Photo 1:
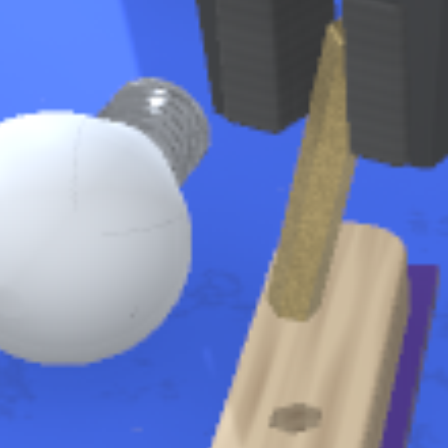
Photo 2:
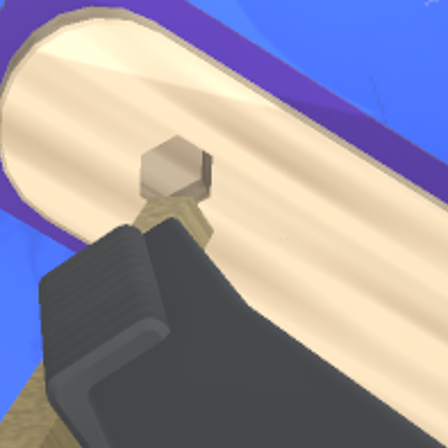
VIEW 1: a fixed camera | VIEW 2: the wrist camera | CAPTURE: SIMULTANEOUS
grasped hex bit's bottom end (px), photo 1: (292, 306)
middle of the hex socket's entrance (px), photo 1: (296, 418)
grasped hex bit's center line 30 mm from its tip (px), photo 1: (334, 128)
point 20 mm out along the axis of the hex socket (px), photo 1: (282, 290)
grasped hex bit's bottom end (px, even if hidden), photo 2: (174, 228)
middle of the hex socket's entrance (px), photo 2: (175, 176)
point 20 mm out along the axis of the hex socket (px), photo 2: (197, 227)
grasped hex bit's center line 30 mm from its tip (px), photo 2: (77, 389)
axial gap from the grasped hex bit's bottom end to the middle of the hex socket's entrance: 18.4 mm
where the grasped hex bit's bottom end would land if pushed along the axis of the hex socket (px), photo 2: (156, 181)
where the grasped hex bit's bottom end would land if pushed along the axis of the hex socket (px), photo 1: (304, 423)
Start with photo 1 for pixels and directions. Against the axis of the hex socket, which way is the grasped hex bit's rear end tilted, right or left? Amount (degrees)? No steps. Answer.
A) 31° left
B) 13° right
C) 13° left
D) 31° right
B
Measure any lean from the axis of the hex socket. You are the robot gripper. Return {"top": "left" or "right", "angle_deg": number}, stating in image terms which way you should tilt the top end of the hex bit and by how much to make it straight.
{"top": "left", "angle_deg": 13}
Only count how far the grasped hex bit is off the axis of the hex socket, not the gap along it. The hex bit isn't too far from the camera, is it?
No, it isn't.
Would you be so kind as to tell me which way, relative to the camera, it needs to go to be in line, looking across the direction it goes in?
Away from the camera
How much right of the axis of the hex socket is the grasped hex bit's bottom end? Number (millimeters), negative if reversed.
1.0
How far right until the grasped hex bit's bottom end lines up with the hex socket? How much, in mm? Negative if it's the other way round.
-1.0
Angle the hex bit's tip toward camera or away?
toward
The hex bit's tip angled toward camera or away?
away
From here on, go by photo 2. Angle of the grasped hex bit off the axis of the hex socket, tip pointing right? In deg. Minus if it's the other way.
18
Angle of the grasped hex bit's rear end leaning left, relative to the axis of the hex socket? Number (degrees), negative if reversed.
18
